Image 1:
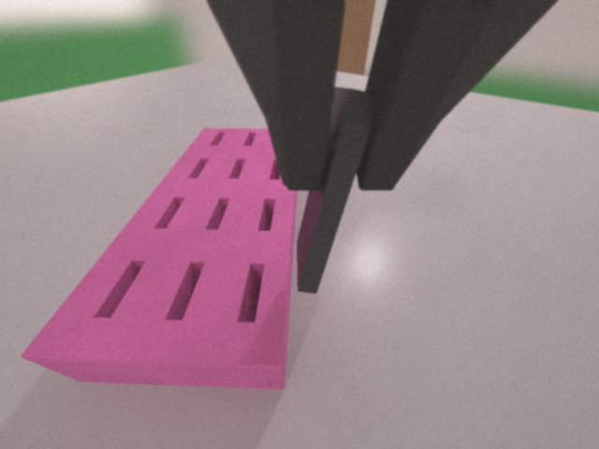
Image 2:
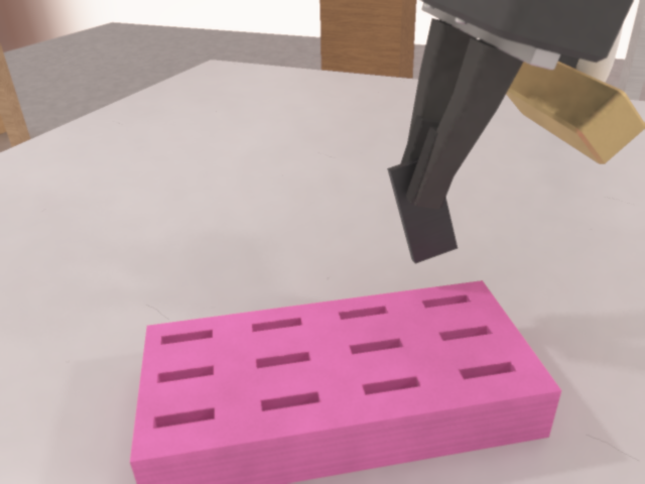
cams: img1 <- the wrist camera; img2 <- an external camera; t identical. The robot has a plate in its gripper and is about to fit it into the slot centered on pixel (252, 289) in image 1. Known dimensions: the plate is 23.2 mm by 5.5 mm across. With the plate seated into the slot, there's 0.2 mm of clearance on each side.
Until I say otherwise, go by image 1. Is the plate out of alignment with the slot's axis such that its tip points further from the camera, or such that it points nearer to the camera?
nearer

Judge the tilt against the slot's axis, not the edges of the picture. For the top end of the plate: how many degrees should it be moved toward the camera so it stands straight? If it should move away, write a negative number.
+11.4°

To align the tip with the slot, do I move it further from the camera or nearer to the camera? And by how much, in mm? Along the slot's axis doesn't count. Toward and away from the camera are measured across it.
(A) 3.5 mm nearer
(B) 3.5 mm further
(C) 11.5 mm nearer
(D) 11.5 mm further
B

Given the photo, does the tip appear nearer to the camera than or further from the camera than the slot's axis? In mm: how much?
nearer, 3.5 mm

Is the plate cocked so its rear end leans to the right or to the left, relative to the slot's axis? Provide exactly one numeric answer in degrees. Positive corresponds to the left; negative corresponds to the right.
-13.4

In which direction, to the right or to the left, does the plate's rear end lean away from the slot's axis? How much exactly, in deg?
right, 13.4°
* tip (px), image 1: (305, 265)
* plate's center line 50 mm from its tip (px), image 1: (352, 92)
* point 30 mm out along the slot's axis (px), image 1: (237, 233)
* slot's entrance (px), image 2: (446, 300)
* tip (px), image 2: (434, 254)
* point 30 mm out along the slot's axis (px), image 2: (451, 249)
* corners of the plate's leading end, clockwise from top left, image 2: (411, 260), (453, 244), (458, 248), (415, 264)
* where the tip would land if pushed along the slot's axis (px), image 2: (432, 278)
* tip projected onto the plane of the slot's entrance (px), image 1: (304, 290)

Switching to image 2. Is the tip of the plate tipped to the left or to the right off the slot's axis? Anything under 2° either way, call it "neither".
right

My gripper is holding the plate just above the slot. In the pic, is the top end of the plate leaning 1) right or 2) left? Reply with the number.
2
